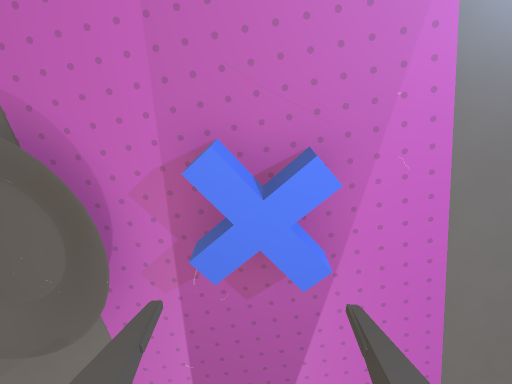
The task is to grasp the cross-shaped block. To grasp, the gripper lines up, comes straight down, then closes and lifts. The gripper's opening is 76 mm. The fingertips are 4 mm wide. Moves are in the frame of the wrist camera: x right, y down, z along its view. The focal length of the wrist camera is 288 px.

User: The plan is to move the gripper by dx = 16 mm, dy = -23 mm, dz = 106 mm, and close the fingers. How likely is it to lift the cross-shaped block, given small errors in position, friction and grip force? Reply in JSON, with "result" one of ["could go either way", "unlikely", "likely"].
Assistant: {"result": "could go either way"}

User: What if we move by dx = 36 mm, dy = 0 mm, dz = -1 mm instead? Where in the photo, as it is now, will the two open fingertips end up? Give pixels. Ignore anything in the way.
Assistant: (250, 305) and (435, 308)

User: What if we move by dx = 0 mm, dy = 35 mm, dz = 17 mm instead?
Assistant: (174, 362) and (334, 365)

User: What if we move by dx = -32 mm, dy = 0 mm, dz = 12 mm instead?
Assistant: (101, 293) and (267, 297)

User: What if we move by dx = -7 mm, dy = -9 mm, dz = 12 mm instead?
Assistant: (156, 274) and (322, 277)

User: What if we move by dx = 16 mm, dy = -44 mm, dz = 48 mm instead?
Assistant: (217, 197) and (348, 199)

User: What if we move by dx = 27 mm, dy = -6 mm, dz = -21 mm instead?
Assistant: (220, 309) and (441, 313)

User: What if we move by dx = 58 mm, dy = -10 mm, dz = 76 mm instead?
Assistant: (283, 245) and (395, 247)
